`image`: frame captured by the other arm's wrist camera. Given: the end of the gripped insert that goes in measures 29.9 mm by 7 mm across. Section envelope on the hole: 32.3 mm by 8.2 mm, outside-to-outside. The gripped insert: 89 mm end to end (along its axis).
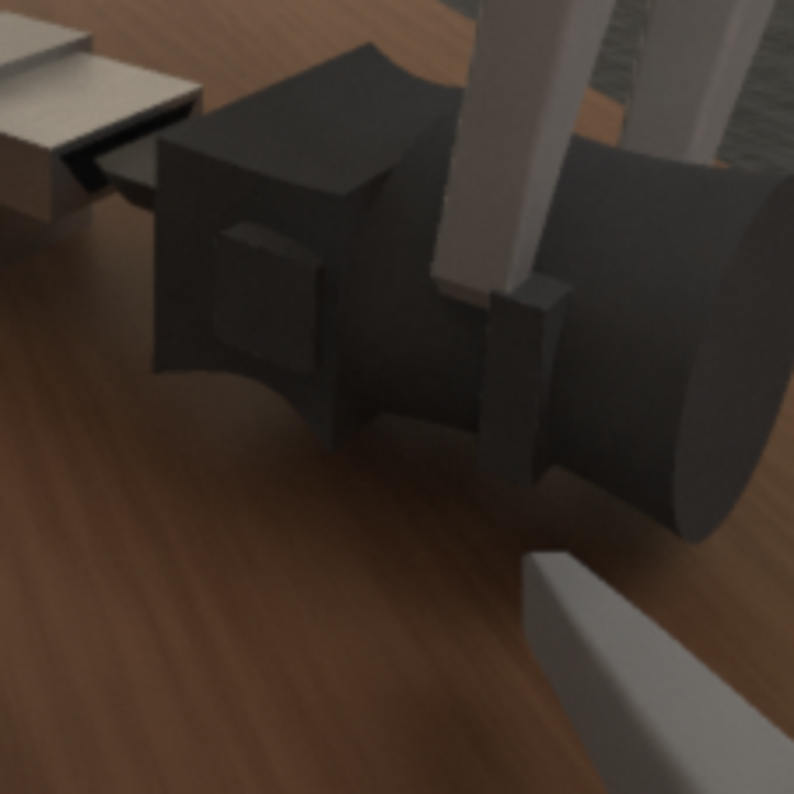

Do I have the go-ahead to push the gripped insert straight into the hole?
Yes. It's lined up and straight, so guide it straight in.

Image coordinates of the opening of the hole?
(131, 150)

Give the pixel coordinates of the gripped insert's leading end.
(145, 153)

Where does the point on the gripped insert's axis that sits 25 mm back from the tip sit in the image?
(282, 198)

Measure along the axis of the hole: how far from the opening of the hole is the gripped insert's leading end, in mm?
2.8 mm

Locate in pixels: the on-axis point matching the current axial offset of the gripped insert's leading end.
(145, 155)

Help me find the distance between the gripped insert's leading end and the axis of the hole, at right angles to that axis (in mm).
0.3
